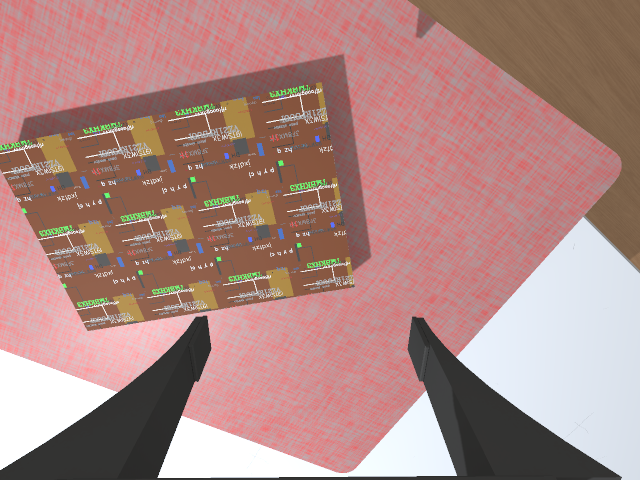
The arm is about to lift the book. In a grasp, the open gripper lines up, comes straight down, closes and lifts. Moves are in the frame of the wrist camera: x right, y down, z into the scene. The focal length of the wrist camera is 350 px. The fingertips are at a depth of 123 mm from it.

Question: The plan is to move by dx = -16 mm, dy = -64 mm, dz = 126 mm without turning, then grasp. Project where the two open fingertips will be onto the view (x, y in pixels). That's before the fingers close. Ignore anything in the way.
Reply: [243, 194] and [341, 195]

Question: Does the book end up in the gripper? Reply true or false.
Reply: false

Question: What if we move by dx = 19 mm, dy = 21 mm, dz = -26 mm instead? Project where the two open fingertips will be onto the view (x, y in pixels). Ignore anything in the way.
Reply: [248, 434] and [502, 433]

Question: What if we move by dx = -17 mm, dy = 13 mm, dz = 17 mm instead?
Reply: [180, 353] and [356, 353]

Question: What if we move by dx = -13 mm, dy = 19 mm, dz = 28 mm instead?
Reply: [198, 359] and [361, 359]

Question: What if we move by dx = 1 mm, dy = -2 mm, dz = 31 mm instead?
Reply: [233, 309] and [392, 310]
